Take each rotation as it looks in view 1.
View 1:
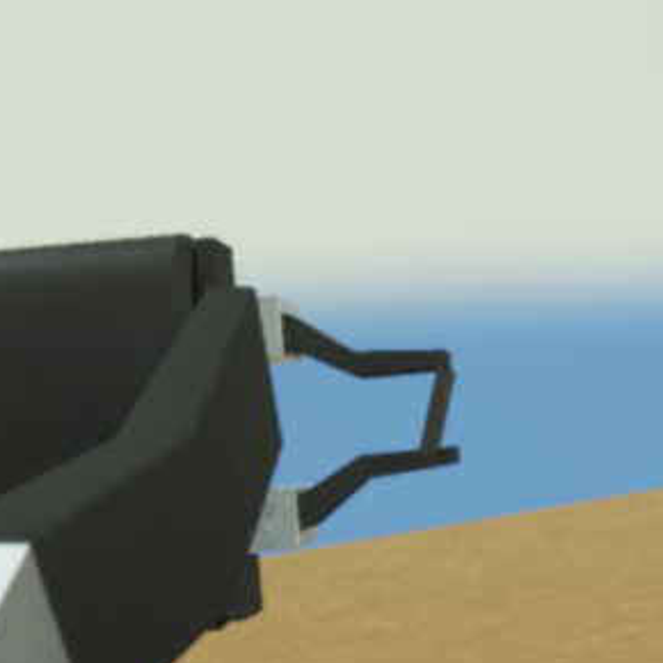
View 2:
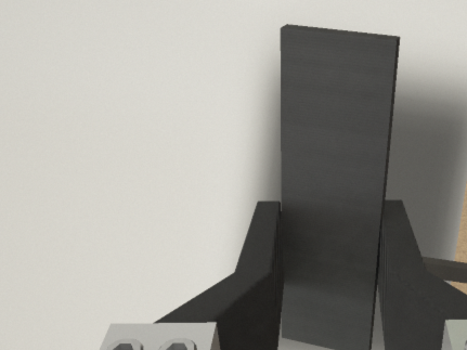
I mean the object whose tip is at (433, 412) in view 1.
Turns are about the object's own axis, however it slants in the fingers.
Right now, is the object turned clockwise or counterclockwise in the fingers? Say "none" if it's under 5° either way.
clockwise
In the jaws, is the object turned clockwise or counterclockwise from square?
clockwise
